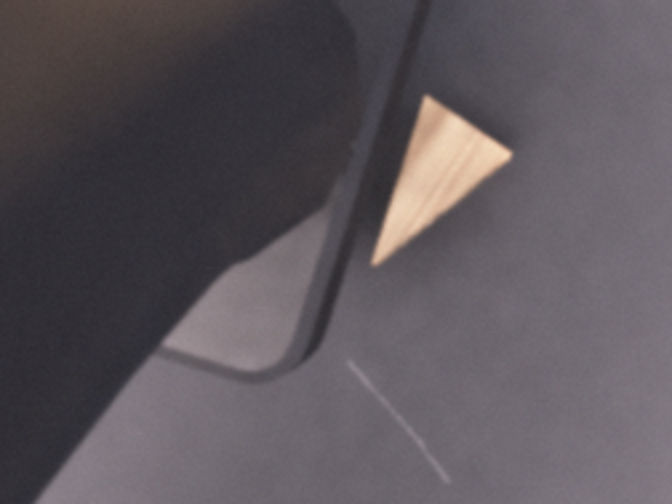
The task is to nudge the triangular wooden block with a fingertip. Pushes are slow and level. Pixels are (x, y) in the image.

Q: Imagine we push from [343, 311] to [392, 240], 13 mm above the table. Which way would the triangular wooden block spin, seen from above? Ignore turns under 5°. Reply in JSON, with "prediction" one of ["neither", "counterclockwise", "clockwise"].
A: {"prediction": "neither"}
